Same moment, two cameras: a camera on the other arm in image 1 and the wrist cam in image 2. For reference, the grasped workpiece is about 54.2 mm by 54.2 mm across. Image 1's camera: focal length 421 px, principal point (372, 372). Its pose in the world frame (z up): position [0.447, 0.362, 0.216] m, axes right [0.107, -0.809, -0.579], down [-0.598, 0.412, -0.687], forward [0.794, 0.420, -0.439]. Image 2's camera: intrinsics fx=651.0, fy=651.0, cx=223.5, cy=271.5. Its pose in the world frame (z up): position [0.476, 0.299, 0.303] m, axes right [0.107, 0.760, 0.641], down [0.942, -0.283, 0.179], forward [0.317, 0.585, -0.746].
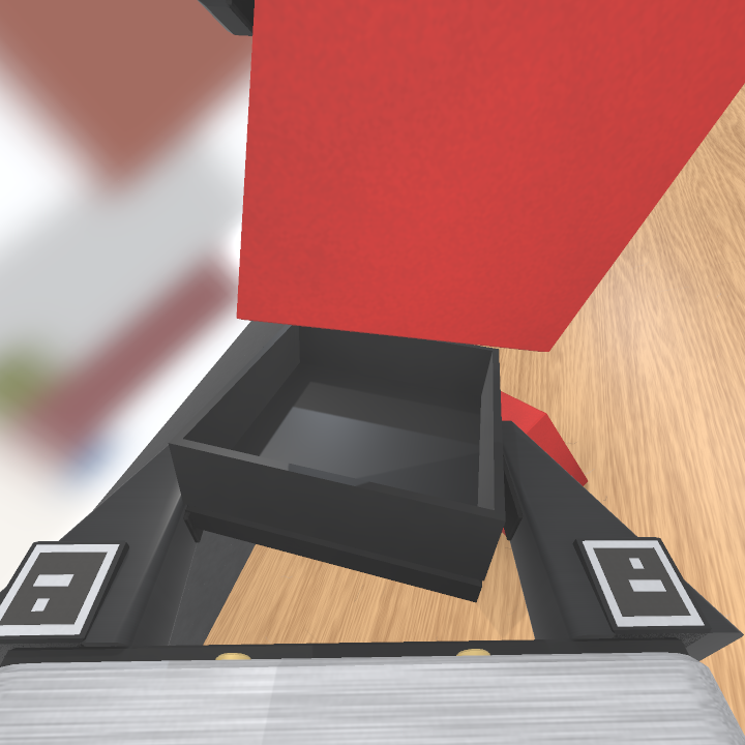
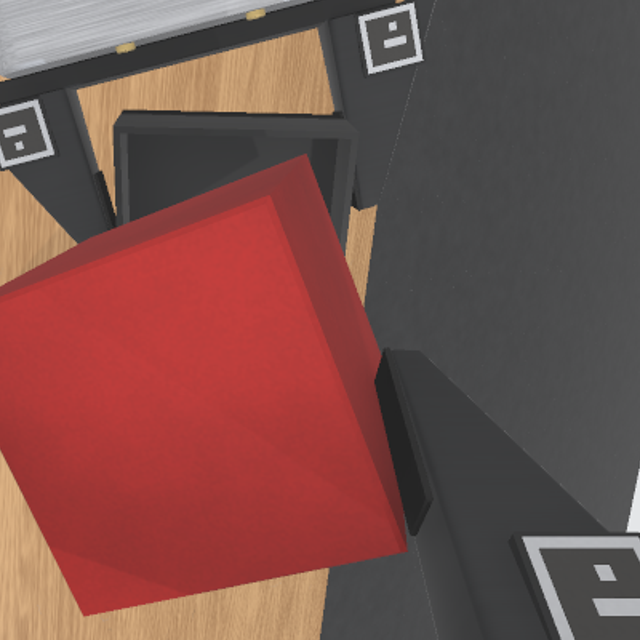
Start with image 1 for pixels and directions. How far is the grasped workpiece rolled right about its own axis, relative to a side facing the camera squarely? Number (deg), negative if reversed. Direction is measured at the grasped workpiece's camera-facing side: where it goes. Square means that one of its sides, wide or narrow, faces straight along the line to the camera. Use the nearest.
18
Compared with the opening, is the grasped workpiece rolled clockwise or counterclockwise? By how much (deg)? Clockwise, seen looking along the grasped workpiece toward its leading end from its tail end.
Counterclockwise, 25 deg
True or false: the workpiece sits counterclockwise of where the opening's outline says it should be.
True.
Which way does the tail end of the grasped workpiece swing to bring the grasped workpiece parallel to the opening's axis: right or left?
Left
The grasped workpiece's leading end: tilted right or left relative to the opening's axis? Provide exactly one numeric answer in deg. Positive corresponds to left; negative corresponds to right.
12
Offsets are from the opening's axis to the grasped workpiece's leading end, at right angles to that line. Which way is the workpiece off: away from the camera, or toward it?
away
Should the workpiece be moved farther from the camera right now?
No
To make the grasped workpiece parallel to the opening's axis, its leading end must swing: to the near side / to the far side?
Near side
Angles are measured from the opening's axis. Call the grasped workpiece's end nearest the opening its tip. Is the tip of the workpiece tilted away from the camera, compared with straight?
Yes
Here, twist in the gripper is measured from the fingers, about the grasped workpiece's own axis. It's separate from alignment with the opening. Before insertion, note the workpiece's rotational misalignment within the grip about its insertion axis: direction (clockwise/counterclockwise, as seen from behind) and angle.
Counterclockwise, 24°
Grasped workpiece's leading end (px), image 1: (381, 255)
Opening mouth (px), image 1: (368, 386)
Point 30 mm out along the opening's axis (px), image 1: (377, 263)
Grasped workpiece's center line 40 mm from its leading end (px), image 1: (456, 11)
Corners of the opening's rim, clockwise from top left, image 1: (298, 318), (492, 350), (494, 510), (182, 438)
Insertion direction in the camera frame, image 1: [-0.07, 0.85, 0.53]
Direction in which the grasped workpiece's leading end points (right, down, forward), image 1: [-0.26, 0.70, 0.66]
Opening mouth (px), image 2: (232, 244)
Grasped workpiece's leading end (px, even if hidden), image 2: (237, 305)
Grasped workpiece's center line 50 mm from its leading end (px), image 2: (181, 402)
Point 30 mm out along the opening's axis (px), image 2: (238, 291)
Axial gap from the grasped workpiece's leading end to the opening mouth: 30.6 mm
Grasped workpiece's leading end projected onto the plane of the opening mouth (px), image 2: (232, 255)
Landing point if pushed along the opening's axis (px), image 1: (371, 378)
